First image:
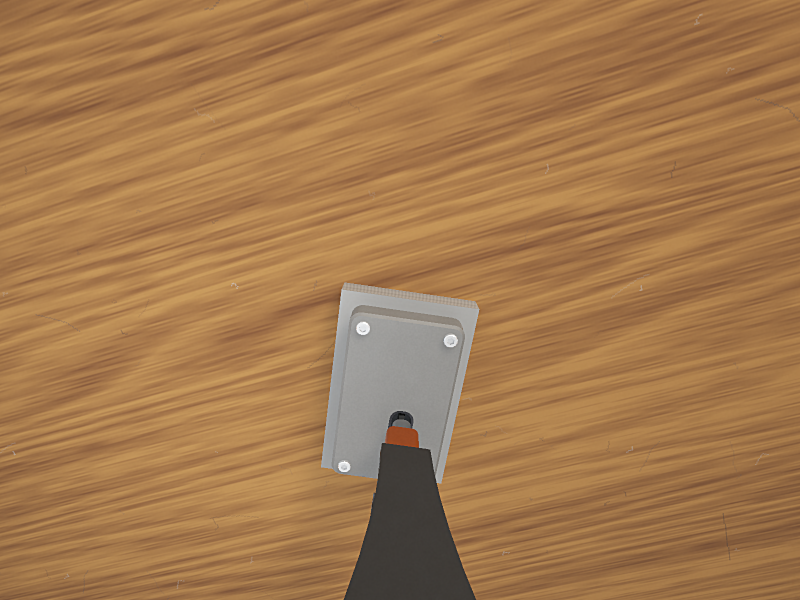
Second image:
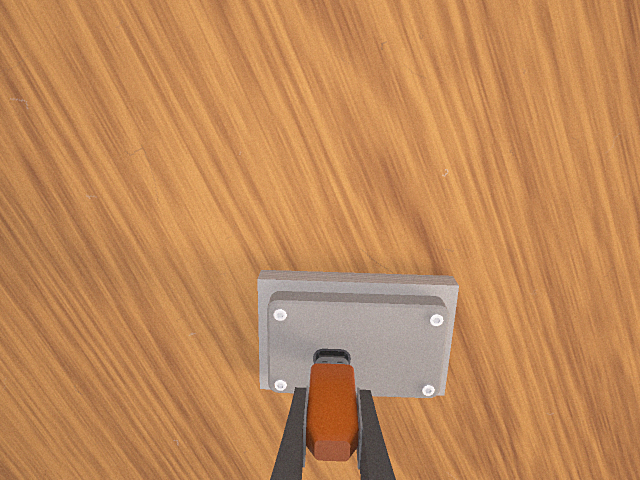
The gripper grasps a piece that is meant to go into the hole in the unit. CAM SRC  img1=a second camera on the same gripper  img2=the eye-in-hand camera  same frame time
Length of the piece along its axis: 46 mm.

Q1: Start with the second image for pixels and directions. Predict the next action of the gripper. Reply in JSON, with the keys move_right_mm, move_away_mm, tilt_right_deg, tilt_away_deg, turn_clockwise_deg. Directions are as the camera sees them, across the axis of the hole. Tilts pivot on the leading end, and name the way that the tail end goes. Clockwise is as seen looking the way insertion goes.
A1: {"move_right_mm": 0.0, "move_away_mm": 0.0, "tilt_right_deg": 0, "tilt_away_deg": 0, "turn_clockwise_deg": 0}
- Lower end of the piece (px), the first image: x=400, y=433
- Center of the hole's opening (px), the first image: x=400, y=427
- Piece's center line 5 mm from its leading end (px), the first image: x=400, y=441
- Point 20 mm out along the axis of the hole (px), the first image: x=400, y=459
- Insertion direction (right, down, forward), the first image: [0.02, -0.32, 0.95]
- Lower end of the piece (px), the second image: x=332, y=364
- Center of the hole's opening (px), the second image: x=331, y=359
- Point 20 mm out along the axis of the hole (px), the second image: x=331, y=389
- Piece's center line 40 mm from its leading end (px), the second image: x=332, y=437
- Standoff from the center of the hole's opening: 4.0 mm
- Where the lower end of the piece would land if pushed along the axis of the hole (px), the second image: x=332, y=359
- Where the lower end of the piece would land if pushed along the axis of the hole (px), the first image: x=400, y=427
